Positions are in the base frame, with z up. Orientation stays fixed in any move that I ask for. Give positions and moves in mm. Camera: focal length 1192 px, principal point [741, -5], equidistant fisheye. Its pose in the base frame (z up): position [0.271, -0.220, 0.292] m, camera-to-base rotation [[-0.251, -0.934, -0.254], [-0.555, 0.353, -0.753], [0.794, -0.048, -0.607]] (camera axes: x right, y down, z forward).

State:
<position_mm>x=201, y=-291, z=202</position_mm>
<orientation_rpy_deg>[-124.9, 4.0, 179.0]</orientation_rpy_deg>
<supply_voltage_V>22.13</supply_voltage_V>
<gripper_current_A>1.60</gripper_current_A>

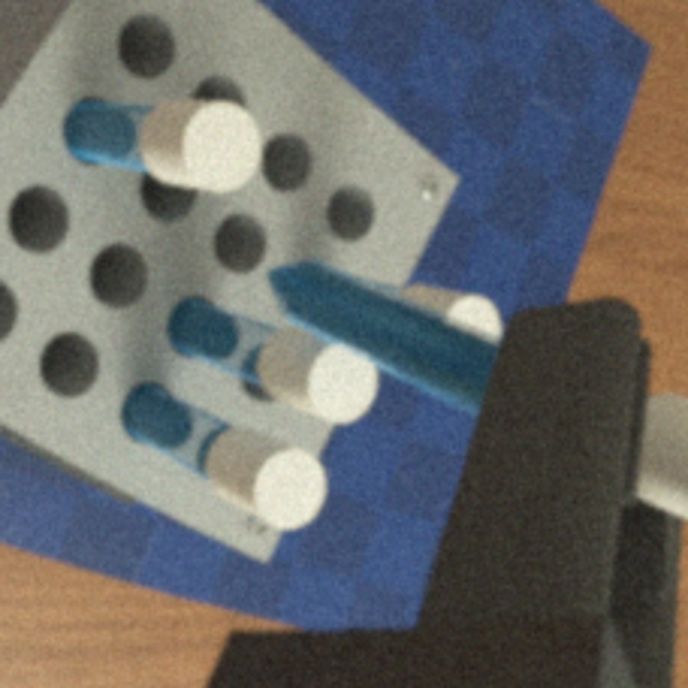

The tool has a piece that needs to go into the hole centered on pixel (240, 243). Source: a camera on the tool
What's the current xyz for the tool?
x=201, y=-291, z=202
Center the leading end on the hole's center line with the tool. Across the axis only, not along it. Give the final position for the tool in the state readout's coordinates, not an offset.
x=194, y=-304, z=202
